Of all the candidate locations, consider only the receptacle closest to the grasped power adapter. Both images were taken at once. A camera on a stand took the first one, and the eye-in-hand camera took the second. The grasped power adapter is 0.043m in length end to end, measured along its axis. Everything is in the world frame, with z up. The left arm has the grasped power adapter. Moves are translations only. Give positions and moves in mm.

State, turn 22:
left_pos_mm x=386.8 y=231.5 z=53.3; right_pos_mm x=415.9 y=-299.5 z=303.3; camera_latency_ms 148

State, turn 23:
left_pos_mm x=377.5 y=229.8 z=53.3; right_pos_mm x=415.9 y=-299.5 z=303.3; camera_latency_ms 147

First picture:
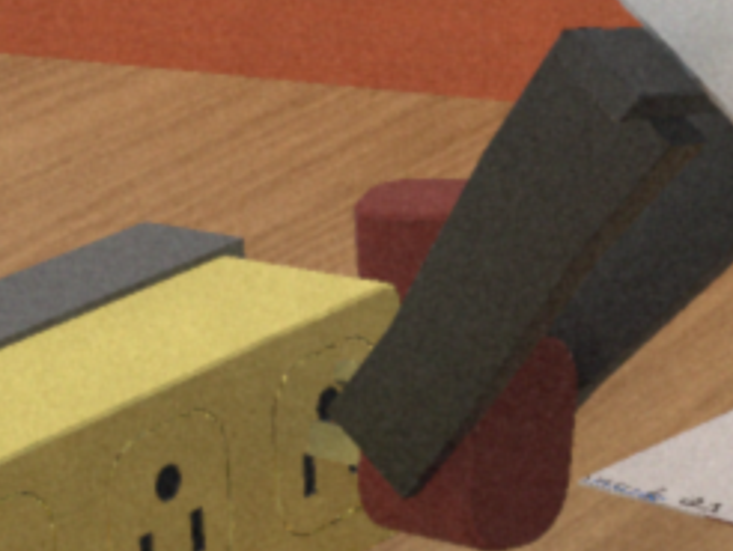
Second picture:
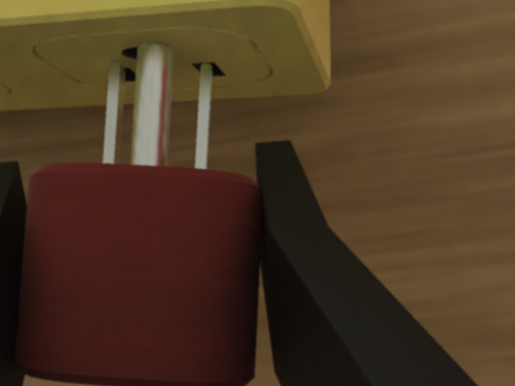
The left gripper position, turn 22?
x=386.8 y=231.5 z=53.3
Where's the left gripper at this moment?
x=377.5 y=229.8 z=53.3
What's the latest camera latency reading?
147 ms
